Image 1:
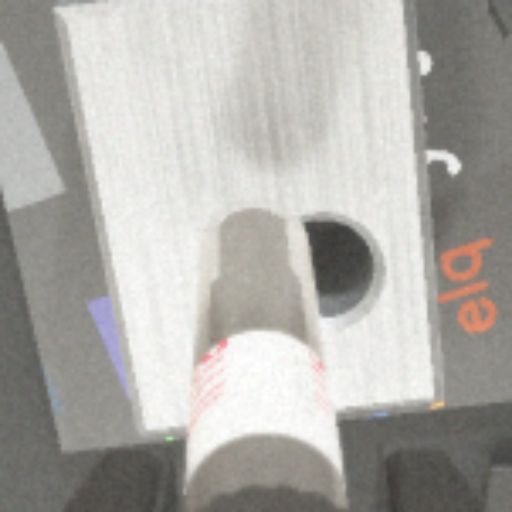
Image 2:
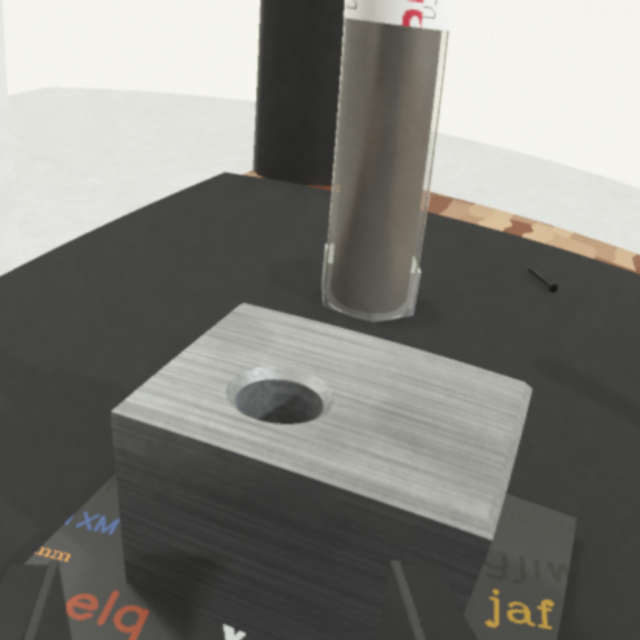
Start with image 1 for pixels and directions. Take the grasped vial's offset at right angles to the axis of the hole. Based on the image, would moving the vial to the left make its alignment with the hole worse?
Yes
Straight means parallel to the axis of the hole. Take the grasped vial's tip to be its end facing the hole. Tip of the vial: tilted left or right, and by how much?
Left by 2°
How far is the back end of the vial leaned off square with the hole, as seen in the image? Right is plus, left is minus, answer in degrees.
2°
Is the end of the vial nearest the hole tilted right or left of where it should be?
left
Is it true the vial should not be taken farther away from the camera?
No
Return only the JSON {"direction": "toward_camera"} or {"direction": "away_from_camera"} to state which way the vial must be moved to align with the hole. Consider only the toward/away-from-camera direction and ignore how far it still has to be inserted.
{"direction": "away_from_camera"}
